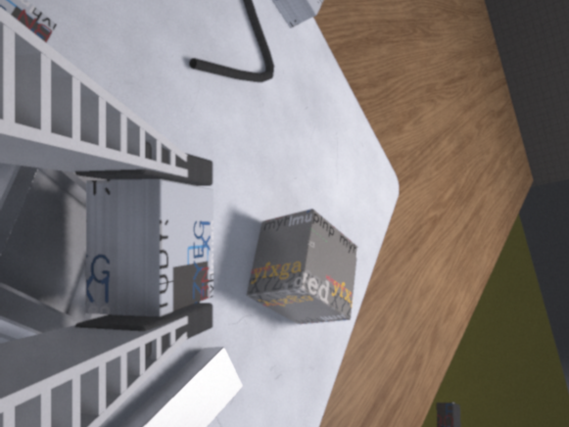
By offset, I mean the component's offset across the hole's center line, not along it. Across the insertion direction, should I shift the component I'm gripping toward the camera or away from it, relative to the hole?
I should shift it toward the camera.
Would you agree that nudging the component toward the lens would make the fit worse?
No
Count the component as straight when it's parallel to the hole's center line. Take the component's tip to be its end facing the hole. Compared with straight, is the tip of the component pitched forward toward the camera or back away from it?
The tip is pitched forward toward the camera.
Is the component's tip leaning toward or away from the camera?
It's leaning toward the camera.
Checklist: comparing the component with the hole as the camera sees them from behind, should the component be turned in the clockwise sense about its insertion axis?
Yes
